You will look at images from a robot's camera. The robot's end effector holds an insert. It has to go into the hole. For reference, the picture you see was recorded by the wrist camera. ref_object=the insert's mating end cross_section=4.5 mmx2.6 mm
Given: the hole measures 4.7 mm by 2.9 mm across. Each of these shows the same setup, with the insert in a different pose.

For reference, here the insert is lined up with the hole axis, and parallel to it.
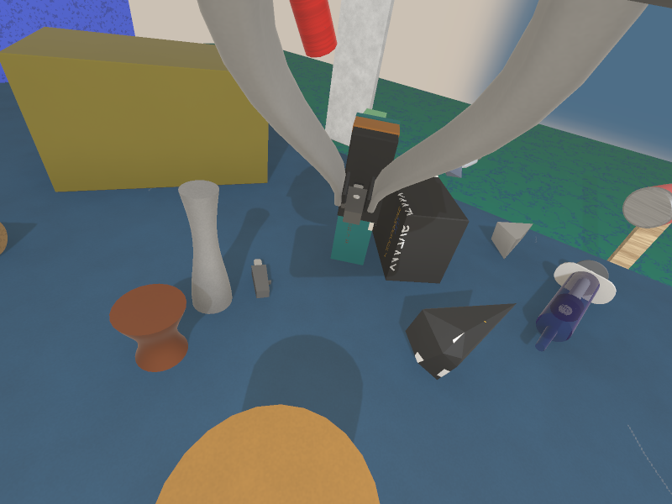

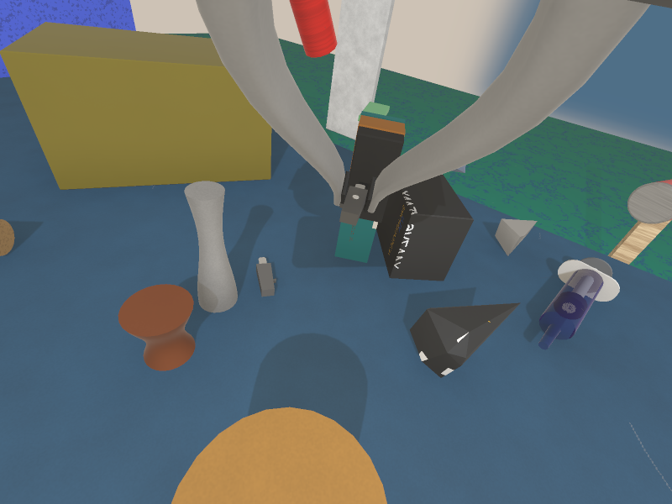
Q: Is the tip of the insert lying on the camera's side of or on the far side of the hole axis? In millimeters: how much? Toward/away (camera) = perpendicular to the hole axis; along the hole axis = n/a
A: 0.0 mm

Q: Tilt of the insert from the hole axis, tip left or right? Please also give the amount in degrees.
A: 4.5 deg right

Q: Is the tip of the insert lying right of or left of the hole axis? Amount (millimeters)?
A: 1.3 mm left

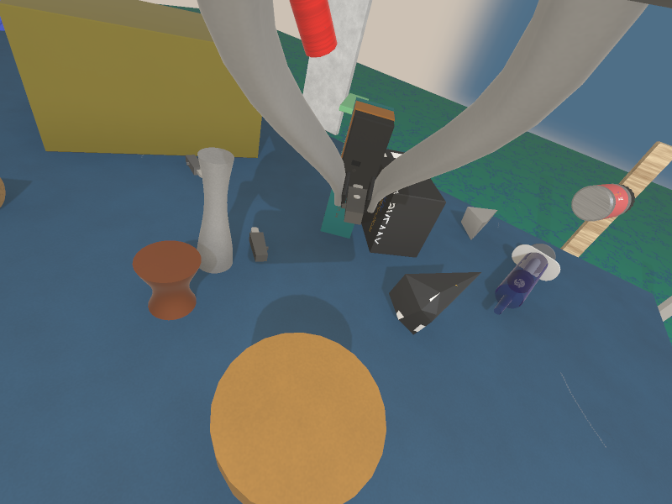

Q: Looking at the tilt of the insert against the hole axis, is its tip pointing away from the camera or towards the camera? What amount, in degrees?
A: 2.0 deg away

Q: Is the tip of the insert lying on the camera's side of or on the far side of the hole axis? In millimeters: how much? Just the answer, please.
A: 0.4 mm to the camera's side

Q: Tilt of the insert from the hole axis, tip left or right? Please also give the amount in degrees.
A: 1.3 deg right

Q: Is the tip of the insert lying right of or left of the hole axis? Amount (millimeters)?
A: 2.1 mm right

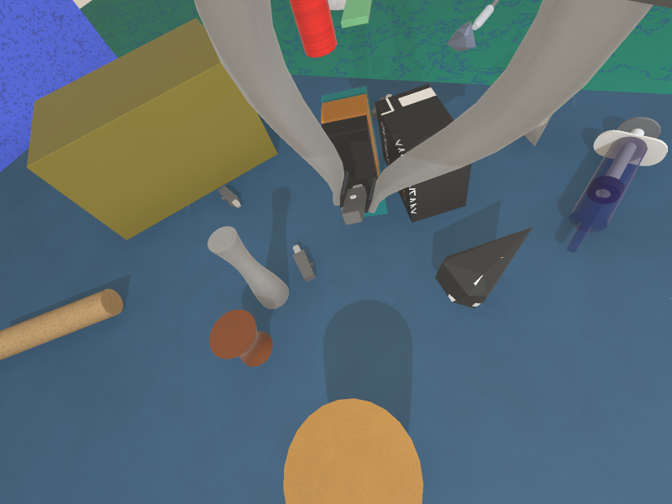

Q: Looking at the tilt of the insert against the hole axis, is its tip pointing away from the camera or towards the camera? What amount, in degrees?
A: 21.0 deg away

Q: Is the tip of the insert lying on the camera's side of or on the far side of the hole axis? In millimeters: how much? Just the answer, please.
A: 1.7 mm to the camera's side

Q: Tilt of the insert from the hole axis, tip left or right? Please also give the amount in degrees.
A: 6.3 deg right

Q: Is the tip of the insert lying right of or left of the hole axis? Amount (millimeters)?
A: 4.6 mm right

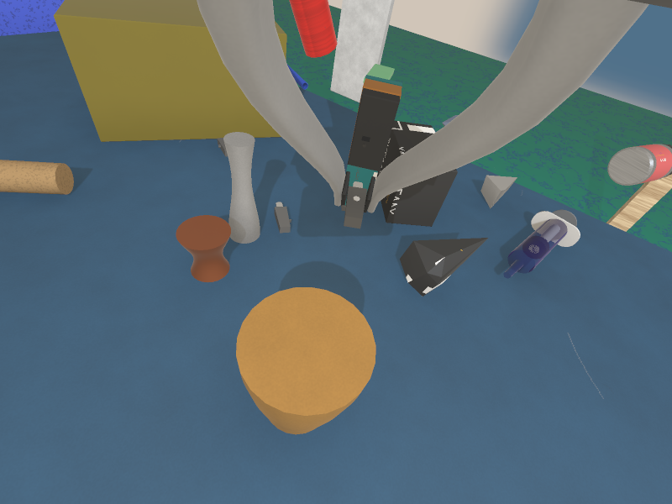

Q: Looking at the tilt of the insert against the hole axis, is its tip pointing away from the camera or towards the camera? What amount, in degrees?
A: 0.2 deg towards

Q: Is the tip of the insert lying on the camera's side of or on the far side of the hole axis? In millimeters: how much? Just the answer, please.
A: 1.0 mm to the camera's side

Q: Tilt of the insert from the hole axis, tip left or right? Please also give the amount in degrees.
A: 2.5 deg left

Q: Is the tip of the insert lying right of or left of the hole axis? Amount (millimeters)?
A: 1.1 mm right

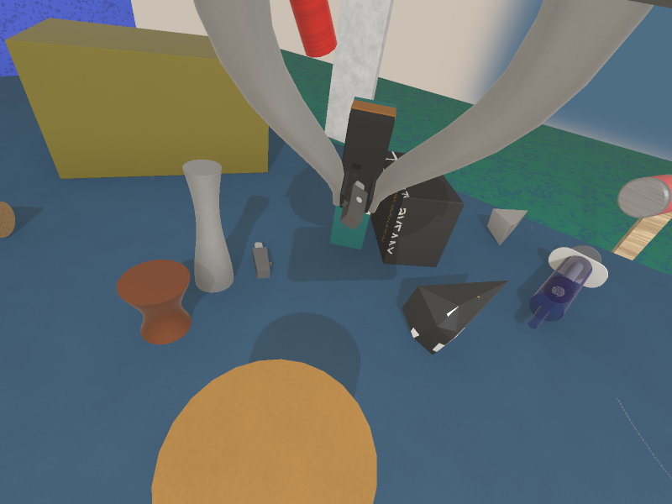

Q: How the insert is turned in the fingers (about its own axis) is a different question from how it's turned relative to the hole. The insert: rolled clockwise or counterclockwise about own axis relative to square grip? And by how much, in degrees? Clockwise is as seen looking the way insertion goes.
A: 26.2 deg clockwise

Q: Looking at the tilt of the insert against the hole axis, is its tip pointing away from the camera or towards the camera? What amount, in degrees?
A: 7.3 deg towards

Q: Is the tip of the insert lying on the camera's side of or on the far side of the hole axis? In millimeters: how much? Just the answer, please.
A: 3.2 mm to the far side

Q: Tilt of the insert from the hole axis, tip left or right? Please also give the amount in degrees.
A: 0.7 deg right

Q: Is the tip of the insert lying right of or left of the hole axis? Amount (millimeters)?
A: 3.2 mm right

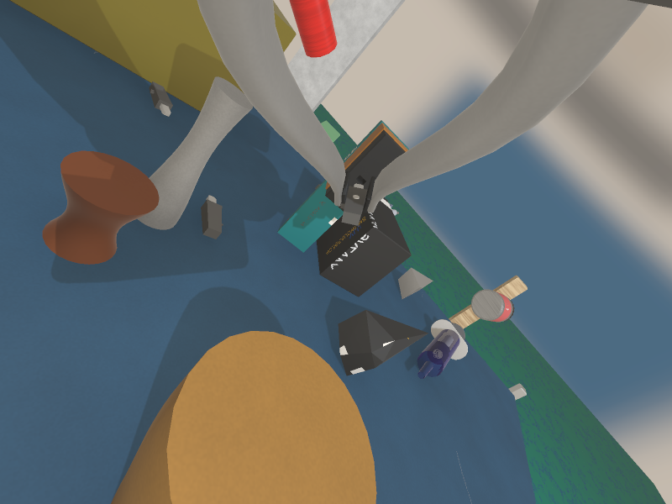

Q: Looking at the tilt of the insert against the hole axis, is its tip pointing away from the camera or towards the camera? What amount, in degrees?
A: 6.6 deg towards

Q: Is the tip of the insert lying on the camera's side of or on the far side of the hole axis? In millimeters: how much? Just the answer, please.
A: 1.2 mm to the camera's side

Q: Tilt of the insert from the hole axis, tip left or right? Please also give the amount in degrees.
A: 7.0 deg right

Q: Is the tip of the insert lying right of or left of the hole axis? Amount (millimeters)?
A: 1.2 mm left
